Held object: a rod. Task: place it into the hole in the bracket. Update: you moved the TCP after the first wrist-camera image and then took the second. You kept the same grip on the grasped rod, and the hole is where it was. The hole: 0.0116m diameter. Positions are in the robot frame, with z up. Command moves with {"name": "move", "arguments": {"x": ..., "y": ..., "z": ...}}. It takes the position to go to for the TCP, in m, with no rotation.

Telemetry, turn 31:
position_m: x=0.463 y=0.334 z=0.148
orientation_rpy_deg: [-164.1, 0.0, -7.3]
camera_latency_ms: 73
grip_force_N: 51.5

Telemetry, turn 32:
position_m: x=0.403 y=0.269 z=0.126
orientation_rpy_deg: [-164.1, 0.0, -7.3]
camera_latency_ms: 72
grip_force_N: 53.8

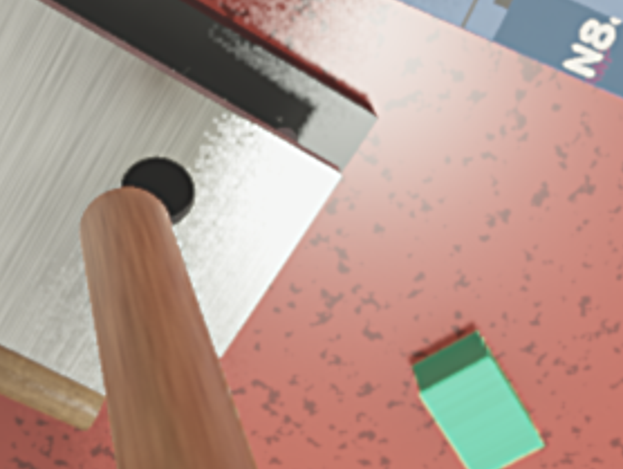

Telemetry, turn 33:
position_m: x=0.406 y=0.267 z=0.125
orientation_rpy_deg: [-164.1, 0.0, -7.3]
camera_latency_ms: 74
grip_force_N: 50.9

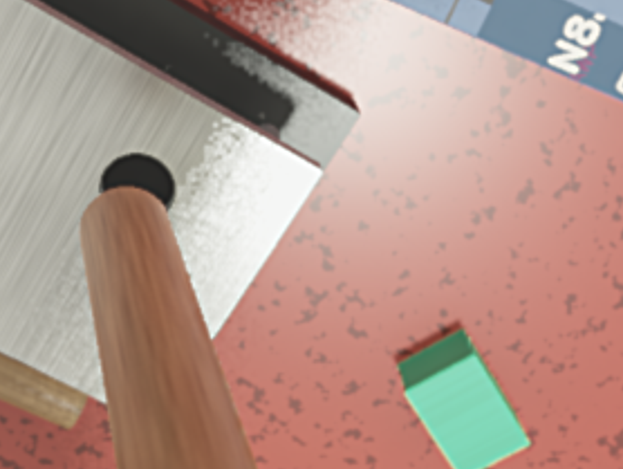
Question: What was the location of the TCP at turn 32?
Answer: x=0.403 y=0.269 z=0.126
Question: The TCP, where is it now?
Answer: x=0.406 y=0.267 z=0.125
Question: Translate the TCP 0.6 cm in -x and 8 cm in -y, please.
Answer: {"name": "move", "arguments": {"x": 0.400, "y": 0.187, "z": 0.125}}
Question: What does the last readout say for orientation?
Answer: [-164.1, 0.0, -7.3]
